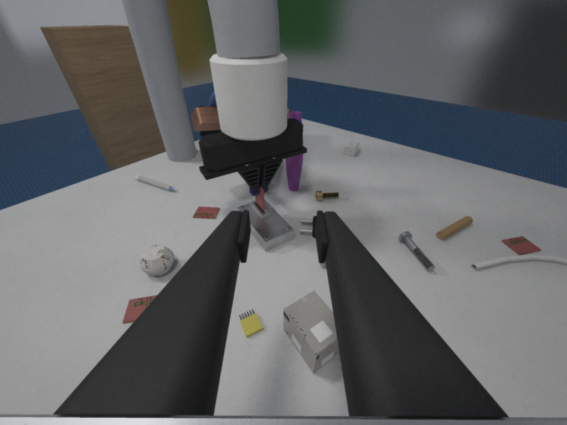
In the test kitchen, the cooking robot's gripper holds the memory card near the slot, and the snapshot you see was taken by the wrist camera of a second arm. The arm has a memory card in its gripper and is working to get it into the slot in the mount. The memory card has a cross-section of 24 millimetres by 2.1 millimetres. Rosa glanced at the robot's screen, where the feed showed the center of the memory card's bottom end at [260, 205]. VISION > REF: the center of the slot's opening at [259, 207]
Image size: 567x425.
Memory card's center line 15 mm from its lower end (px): [259, 196]
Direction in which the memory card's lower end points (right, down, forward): [0.00, 0.79, 0.62]
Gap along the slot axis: 3.1 mm
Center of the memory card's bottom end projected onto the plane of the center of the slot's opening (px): [260, 207]
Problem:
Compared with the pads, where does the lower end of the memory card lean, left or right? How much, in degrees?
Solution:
0.0 deg
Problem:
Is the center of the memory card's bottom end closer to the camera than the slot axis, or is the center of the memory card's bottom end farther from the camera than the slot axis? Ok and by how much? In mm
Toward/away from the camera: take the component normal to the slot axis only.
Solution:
Unclear from this view: somewhere between 7.0 mm closer and 3.0 mm farther. I'd look again from closer, or from another side.
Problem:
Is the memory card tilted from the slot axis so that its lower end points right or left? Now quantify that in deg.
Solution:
Right, 0.1 deg
